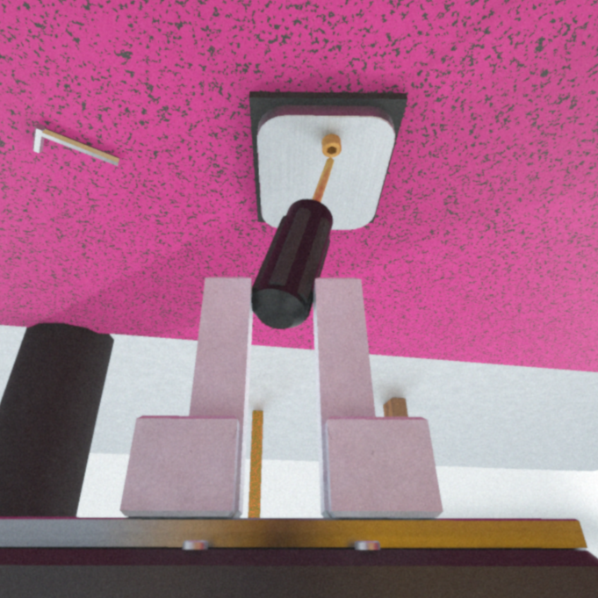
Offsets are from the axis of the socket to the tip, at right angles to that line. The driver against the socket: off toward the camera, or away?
away
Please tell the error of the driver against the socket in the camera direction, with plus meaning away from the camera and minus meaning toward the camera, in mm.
+2.8 mm
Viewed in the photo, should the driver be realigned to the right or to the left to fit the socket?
Right
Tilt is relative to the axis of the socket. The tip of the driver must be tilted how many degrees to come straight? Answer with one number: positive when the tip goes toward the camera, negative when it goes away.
+13°
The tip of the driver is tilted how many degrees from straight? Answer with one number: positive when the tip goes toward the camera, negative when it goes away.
-13°
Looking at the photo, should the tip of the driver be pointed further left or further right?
It should be pointed further left.
